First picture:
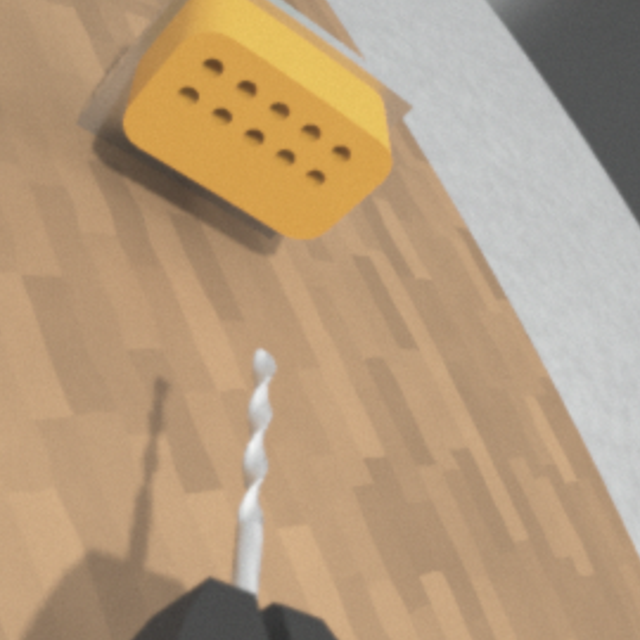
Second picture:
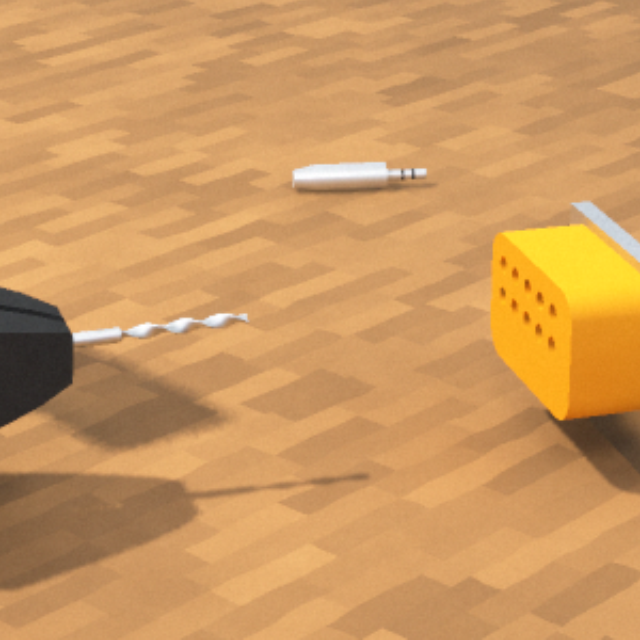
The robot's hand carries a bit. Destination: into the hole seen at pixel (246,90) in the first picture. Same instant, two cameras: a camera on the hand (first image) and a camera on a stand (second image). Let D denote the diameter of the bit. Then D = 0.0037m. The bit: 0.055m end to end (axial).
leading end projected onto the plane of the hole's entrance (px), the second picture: (525, 288)
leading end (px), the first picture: (265, 356)
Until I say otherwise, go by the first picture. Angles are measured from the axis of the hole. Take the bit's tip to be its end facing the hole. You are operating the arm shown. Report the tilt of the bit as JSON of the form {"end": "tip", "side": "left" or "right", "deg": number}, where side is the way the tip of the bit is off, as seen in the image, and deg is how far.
{"end": "tip", "side": "right", "deg": 2}
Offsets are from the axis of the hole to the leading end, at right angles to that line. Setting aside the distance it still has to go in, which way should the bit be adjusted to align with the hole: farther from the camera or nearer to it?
Nearer
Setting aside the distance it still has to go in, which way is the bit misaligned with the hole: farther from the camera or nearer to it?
Farther
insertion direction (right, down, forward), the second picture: [0.95, -0.08, 0.29]
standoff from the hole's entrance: 71.7 mm
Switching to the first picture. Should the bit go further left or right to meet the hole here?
left
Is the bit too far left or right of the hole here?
right
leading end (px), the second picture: (246, 317)
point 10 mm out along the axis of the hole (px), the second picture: (478, 280)
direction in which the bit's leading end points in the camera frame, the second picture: [0.96, -0.11, 0.25]
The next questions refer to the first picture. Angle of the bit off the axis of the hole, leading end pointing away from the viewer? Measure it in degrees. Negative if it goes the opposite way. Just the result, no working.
-1
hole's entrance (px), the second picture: (515, 276)
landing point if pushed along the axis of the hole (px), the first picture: (272, 109)
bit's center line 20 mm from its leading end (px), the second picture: (164, 328)
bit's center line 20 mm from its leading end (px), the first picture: (255, 461)
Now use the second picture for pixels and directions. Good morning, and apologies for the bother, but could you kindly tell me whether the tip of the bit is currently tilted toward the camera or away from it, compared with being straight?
Toward
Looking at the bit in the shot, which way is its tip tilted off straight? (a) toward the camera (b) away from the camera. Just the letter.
a
